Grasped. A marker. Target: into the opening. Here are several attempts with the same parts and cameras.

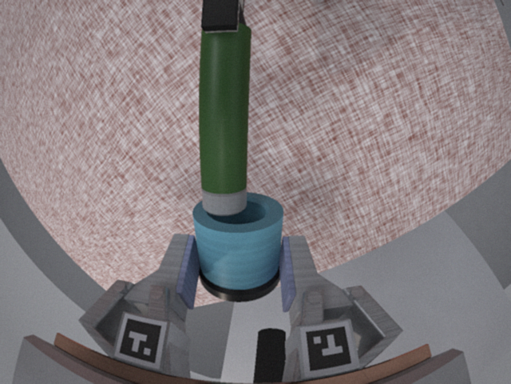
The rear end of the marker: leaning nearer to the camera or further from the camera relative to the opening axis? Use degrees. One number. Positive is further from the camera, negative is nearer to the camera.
-1.2
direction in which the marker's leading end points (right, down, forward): [-0.03, 0.92, 0.38]
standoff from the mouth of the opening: 0.7 mm

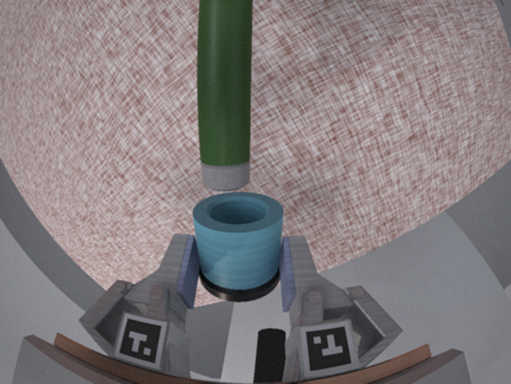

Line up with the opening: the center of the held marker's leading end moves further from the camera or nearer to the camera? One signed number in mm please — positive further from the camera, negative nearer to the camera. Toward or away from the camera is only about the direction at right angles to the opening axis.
2.7

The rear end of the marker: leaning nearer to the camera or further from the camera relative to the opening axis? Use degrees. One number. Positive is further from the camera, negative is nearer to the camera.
-4.2
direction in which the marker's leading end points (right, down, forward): [-0.02, 0.90, 0.43]
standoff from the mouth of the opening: 11.8 mm

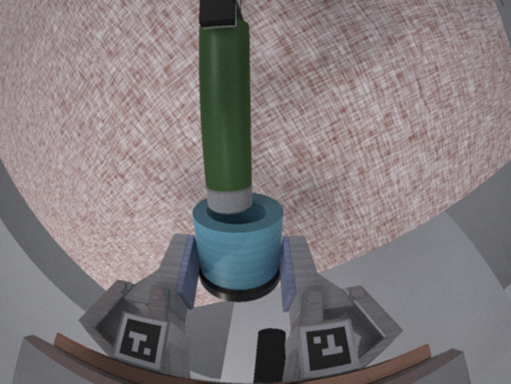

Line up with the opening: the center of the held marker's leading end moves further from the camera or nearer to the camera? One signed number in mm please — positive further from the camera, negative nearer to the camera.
0.4

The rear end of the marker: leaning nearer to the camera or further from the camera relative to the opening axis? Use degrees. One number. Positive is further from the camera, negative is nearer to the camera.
-1.0
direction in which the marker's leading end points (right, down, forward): [0.01, 0.92, 0.38]
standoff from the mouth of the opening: 1.8 mm

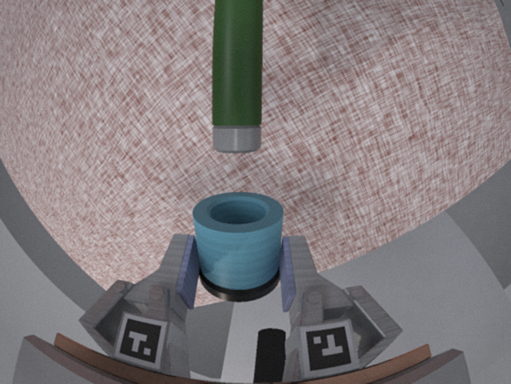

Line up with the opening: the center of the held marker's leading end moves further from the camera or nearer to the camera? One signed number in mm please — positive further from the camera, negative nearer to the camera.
0.0

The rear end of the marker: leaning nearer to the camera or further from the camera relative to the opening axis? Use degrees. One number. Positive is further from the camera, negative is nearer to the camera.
0.0
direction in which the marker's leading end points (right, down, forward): [-0.01, 0.93, 0.36]
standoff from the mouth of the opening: 23.1 mm

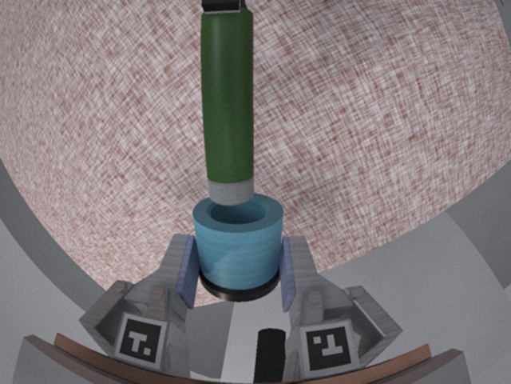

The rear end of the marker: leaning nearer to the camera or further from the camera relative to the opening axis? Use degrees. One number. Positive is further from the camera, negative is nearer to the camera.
-4.3
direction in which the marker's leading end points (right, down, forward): [0.00, 0.90, 0.44]
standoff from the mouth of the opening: 5.2 mm
